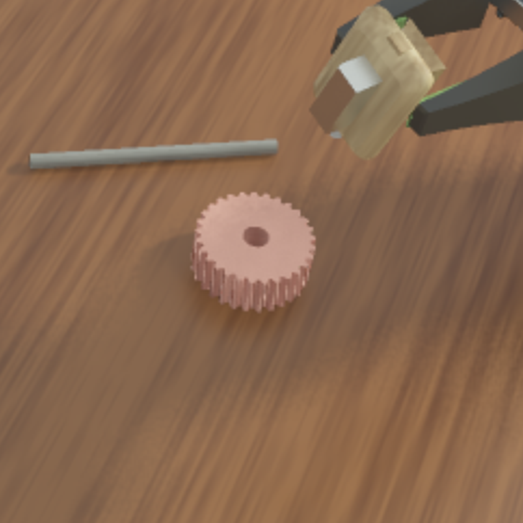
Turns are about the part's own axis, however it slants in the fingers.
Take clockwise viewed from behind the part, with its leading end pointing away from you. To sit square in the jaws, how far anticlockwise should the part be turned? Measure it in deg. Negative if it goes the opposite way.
-16
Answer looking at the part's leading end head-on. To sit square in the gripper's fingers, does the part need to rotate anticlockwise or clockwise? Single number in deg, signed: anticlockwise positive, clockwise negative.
16
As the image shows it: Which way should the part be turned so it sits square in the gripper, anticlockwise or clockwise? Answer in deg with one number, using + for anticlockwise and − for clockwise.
16
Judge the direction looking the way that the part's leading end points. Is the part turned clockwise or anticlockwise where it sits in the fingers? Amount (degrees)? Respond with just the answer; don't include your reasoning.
16° anticlockwise
